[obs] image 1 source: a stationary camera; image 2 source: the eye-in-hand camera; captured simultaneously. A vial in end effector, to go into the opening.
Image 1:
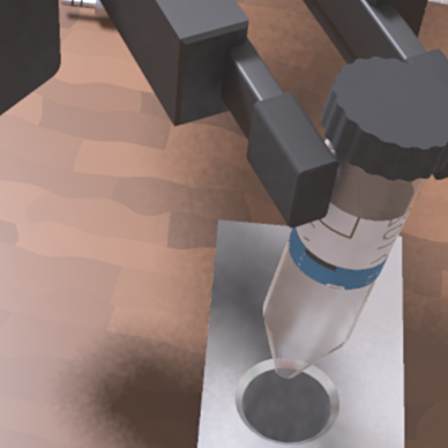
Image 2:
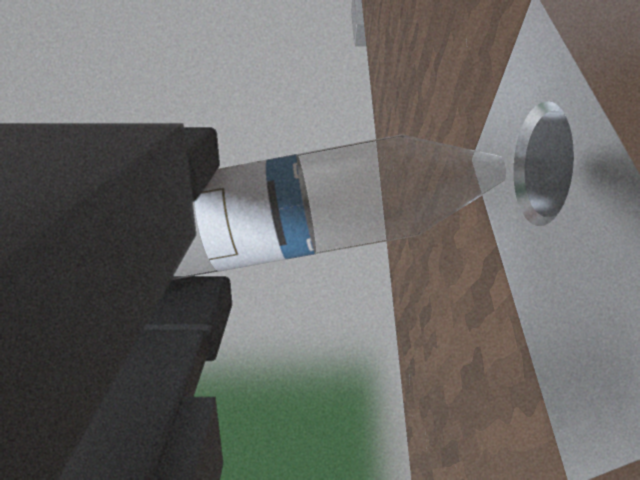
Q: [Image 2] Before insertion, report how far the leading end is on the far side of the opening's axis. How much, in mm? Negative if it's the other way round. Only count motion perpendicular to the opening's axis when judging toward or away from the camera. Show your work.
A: Image 2: leading end at (501, 168), opening at (539, 165)
Image 1: leading end at (285, 369), opening at (287, 400)
Let g be the gap along the axis, d the offset away from image 2's camera, and s the offset downward in image 2
s ≈ 0.8 mm
In image 2 it looks 7.9 mm out along the axis: 0.9 g + 0.44 d = 7.9
In image 1 it looks -2.0 mm across the axis (right is positive): 0.79 d + 0.61 s = -2.0
Solving: g = 10.3 mm, d = -3.1 mm
Final answer: -3.1
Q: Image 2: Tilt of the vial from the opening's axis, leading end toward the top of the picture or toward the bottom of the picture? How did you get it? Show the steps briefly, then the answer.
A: Leading end at (501, 168)
50 mm back along its center line: (282, 208)
If it were straight, that would be at (277, 170)
The difference has a component of 38.5 px toward the bottom of the picture
At about 4.46 px/mm, that's 38.5 / 4.46 = 8.6 mm
Its rear end leans asin(8.6 / 50) = 10° that way, so its leading end points toward the top of the picture
Final answer: Up
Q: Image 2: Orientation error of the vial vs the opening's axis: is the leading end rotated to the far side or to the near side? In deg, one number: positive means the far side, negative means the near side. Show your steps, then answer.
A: If it were straight, the vial would be seen about 68° from end-on
It's seen about 71° from end-on
Its rear end leans 71 - 68 = 3° to the far side, so its leading end points to the near side
Final answer: -3
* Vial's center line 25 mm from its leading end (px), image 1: (312, 307)
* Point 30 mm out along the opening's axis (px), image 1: (300, 333)
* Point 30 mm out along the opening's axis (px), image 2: (410, 166)
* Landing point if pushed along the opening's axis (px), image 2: (546, 168)
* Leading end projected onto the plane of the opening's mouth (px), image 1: (281, 391)
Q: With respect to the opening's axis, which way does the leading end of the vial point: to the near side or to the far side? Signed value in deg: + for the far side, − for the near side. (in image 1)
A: -6
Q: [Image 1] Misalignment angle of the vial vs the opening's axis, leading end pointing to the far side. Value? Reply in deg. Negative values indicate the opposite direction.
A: -6
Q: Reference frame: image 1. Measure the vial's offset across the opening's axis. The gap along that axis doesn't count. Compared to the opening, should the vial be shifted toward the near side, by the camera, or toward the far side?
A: Toward the near side, 2.5 mm.
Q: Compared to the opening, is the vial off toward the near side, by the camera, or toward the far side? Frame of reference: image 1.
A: Toward the far side, 2.5 mm.
